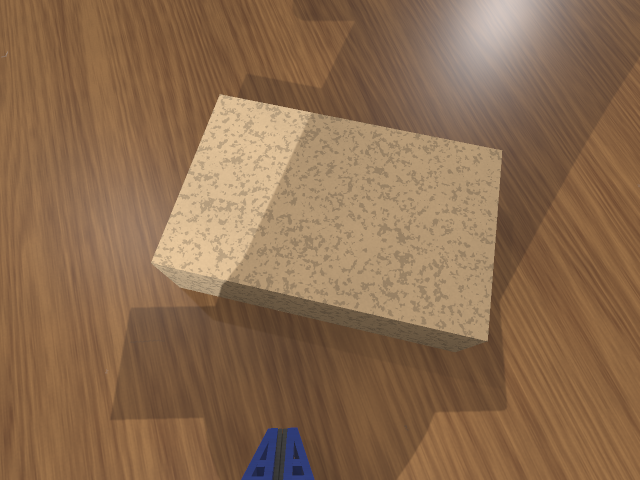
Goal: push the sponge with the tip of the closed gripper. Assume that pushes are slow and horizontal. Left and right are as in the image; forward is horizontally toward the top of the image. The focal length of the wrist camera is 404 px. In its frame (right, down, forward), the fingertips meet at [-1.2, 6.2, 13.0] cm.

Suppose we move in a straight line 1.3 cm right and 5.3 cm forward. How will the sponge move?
It slides along with almost no turn.
